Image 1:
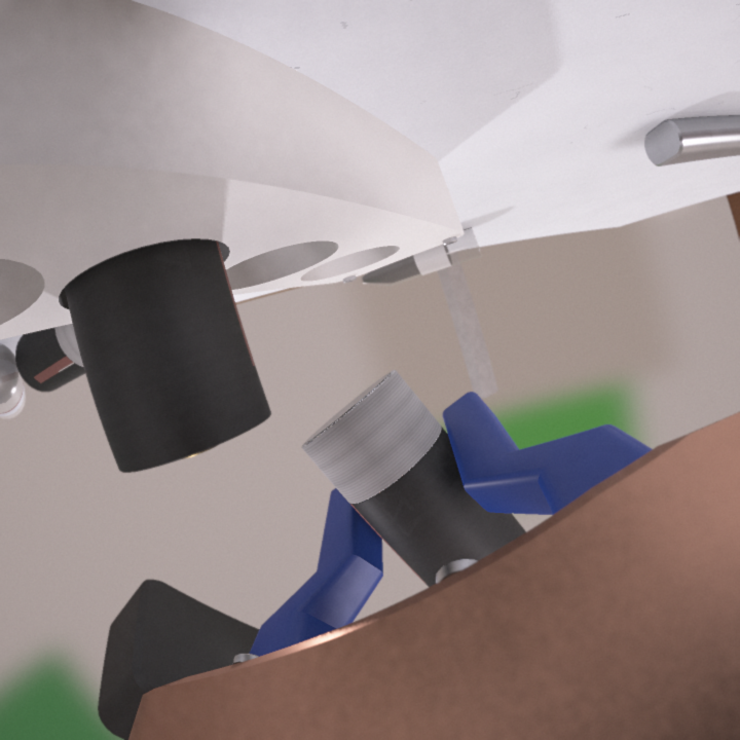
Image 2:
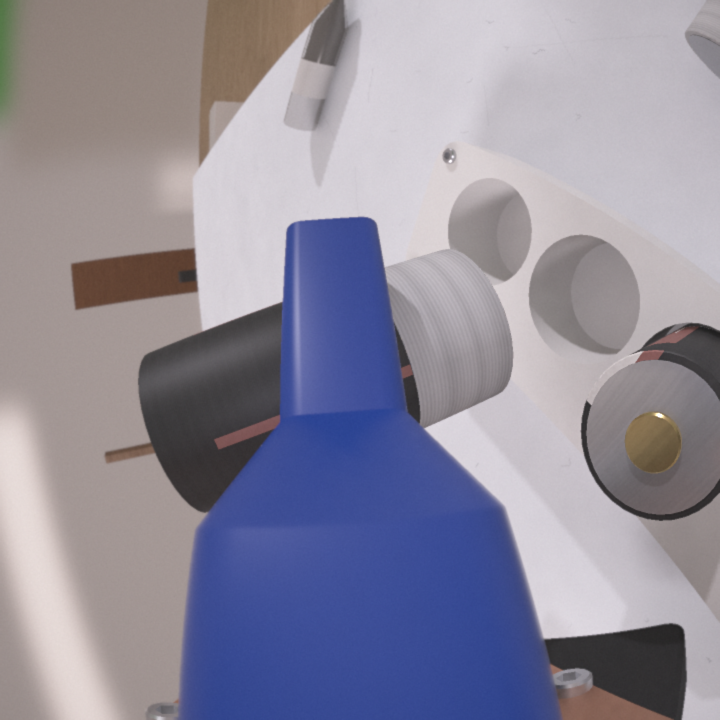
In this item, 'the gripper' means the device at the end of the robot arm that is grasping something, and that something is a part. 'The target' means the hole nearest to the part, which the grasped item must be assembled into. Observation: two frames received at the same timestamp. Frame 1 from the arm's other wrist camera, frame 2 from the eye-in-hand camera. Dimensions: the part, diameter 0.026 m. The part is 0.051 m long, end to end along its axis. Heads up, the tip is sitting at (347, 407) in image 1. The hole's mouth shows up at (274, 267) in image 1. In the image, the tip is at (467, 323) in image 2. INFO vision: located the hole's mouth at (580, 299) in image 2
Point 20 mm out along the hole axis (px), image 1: (302, 356)
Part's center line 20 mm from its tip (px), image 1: (406, 476)
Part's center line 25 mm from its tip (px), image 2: (327, 376)
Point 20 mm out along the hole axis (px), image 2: (534, 305)
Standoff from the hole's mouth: 33 mm
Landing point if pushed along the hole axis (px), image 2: (561, 308)
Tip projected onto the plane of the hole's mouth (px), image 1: (299, 258)
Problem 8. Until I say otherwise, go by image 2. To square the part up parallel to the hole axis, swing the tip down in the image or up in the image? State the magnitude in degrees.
10.8° down
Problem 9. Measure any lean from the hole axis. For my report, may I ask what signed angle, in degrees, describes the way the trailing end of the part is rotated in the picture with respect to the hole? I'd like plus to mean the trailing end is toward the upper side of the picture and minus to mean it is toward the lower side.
-10.8°
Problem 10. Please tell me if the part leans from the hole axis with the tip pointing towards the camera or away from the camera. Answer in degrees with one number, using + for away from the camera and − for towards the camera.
-19.6
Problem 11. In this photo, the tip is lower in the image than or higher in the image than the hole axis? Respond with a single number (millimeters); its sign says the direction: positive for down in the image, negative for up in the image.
1
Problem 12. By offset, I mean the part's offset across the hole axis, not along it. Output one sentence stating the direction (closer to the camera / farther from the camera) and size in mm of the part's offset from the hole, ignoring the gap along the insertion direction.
The part is 5 mm farther from the camera.
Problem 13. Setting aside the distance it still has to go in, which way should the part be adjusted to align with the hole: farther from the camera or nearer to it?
Nearer
